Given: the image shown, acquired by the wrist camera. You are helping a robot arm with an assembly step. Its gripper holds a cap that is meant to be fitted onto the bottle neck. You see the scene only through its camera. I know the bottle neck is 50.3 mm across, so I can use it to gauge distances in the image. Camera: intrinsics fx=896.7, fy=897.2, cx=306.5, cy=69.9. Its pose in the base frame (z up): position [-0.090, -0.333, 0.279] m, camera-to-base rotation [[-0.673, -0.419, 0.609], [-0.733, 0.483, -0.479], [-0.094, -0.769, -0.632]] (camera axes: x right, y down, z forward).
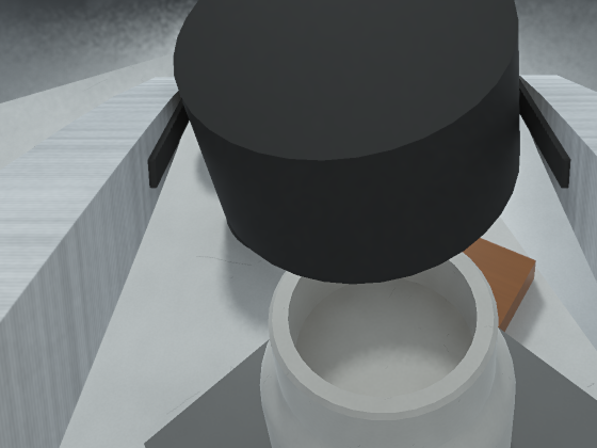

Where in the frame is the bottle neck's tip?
x=381, y=310
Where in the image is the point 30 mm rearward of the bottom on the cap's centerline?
x=342, y=34
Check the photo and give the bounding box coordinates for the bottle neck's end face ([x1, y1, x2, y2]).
[272, 226, 493, 412]
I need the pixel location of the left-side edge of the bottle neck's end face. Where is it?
x=272, y=316
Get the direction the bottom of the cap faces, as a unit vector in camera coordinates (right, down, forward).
[0.17, 0.72, 0.67]
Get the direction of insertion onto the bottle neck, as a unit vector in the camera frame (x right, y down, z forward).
[0.09, 0.77, 0.63]
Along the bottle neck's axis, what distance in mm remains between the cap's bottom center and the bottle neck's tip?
47 mm
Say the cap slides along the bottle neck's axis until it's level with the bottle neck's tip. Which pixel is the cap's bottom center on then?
x=376, y=308
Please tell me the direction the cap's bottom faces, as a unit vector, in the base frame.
[-0.01, -0.10, -1.00]
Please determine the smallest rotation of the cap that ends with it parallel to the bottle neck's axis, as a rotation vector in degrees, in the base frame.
[5, 0, 0]
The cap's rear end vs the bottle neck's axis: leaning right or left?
left
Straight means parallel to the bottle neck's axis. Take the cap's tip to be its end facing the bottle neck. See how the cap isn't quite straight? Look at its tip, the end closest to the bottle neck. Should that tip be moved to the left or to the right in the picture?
Left
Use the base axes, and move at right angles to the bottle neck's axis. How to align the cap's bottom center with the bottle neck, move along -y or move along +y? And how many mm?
0 mm
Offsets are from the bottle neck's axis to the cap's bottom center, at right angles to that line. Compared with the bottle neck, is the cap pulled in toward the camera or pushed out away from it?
Pushed out
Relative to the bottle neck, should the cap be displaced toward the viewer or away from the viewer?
Toward the viewer
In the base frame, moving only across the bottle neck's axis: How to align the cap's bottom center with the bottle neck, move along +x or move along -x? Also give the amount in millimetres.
-x, 1 mm
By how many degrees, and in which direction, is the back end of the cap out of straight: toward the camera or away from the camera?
3.4°, toward the camera
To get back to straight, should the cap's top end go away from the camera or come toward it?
Away
